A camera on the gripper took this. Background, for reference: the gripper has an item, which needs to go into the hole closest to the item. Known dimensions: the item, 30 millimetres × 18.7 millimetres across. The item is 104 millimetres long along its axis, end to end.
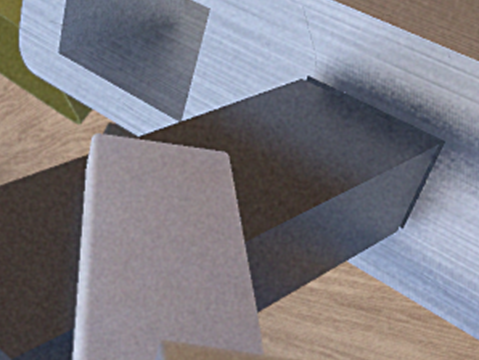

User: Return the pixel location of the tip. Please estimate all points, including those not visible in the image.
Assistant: (352, 152)
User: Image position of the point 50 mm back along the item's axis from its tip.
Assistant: (187, 228)
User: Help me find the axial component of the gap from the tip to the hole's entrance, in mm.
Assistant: 1 mm
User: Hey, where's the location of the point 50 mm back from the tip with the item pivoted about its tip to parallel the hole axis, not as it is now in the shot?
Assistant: (187, 228)
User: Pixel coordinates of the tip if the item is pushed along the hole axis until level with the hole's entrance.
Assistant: (355, 151)
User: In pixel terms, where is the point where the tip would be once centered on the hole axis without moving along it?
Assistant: (352, 152)
